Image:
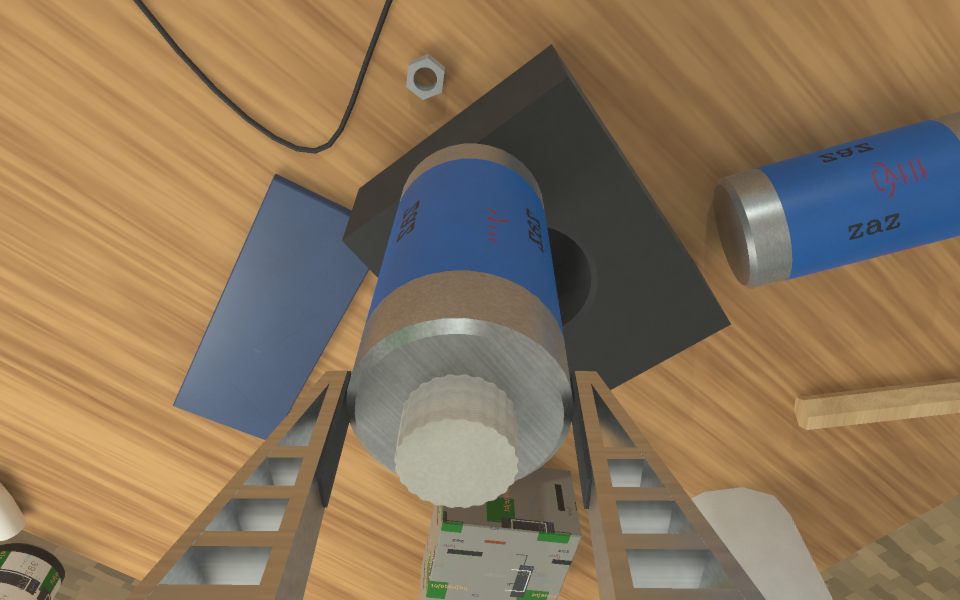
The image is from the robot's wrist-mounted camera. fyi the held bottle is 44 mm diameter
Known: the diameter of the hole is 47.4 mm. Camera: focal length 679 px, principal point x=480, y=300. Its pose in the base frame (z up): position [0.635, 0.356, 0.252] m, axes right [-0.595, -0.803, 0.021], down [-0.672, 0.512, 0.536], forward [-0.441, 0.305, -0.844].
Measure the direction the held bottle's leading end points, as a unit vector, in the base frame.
[-0.02, -0.03, -1.00]
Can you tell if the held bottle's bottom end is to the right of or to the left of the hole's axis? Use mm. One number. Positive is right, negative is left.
-15
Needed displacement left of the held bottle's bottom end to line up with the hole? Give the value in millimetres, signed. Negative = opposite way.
-15
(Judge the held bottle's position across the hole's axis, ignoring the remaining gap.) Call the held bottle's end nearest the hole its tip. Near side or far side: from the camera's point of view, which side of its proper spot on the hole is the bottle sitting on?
Near side
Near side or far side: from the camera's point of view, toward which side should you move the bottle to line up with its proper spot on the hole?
Far side
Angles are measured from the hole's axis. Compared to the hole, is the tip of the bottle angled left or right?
Right.
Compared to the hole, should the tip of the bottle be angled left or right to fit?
Left.
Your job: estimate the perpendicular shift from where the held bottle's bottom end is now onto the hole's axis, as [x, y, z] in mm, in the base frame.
[-41.8, 6.8, 0.0]
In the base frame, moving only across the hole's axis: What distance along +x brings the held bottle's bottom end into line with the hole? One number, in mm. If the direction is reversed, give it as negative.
-42
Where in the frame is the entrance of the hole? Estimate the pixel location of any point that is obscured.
x=526, y=287
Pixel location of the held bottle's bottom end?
x=472, y=210
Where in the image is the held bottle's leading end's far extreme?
x=478, y=266
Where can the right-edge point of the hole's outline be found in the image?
x=592, y=280
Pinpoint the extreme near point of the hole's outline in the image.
x=521, y=228
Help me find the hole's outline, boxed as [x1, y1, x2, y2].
[460, 227, 591, 340]
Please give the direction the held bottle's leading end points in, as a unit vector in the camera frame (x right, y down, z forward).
[0.02, -0.54, 0.84]
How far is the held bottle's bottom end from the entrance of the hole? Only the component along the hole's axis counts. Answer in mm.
16 mm
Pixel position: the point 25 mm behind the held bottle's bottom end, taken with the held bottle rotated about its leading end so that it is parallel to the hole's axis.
x=473, y=248
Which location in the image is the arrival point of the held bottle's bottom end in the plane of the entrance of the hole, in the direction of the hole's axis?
x=471, y=189
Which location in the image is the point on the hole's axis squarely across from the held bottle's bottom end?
x=529, y=311
